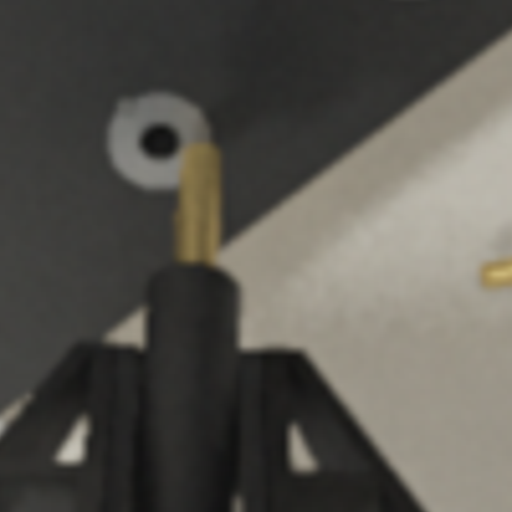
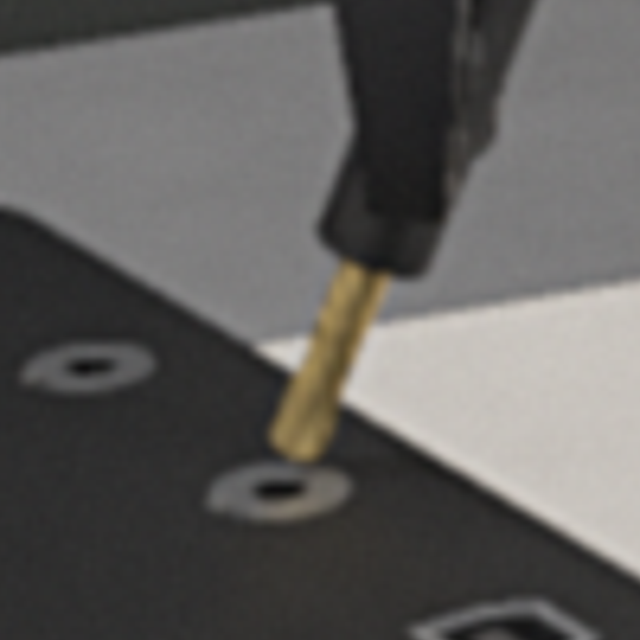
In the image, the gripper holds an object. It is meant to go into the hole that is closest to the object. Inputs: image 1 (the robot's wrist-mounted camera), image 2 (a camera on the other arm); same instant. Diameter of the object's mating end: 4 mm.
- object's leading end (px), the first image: [201, 151]
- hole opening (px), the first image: [159, 141]
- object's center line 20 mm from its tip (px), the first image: [193, 307]
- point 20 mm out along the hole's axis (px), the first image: [152, 229]
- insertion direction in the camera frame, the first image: [0.06, -0.44, 0.90]
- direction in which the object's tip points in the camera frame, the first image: [0.07, -0.75, 0.65]
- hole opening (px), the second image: [280, 490]
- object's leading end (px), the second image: [294, 449]
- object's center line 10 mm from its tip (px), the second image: [337, 339]
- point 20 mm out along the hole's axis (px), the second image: [262, 240]
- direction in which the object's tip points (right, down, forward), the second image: [-0.39, 0.83, 0.40]
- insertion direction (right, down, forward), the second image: [0.00, 0.92, 0.39]
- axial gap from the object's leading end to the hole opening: 2 mm
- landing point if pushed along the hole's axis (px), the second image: [296, 468]
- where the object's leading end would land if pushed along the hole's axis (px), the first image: [201, 145]
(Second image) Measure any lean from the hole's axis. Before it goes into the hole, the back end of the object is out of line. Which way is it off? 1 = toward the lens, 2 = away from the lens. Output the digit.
1
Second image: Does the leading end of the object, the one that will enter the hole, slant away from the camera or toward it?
away
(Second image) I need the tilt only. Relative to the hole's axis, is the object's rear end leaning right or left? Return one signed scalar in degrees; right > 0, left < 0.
22
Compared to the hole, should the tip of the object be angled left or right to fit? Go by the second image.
Right.
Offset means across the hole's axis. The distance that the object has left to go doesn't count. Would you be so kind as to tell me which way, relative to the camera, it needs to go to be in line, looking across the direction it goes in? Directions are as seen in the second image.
Toward the camera
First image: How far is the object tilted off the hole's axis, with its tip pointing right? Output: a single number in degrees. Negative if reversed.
0
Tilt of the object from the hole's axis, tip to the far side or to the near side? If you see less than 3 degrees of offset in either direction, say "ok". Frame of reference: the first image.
near side
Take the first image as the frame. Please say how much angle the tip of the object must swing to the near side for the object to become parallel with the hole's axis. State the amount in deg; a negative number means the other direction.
-23
